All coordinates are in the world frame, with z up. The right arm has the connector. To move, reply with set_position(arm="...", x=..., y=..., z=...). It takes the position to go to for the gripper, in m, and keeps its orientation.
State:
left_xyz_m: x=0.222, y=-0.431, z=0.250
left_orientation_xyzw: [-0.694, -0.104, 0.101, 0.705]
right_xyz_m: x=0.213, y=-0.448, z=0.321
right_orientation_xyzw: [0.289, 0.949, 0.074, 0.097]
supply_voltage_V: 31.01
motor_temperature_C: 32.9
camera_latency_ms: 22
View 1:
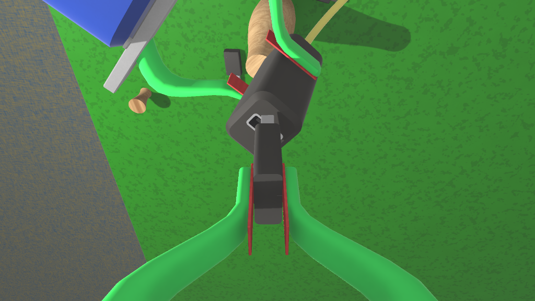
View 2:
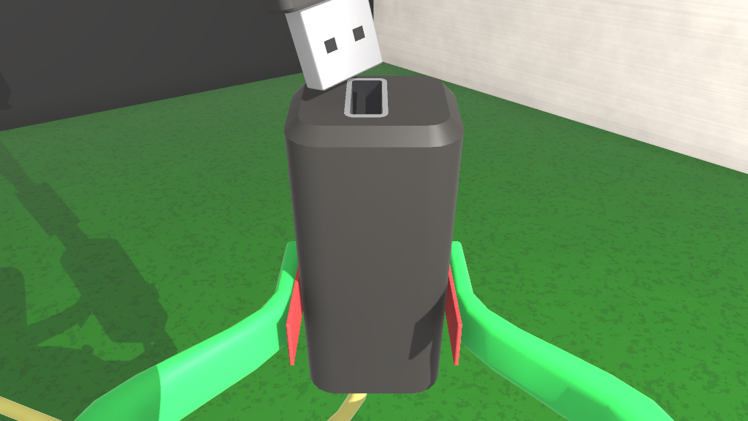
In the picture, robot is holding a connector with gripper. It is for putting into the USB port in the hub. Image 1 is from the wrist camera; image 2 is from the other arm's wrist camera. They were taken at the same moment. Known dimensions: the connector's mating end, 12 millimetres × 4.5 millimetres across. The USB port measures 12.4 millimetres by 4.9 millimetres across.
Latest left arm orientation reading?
[-0.694, -0.104, 0.101, 0.705]
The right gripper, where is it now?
x=0.213, y=-0.448, z=0.321
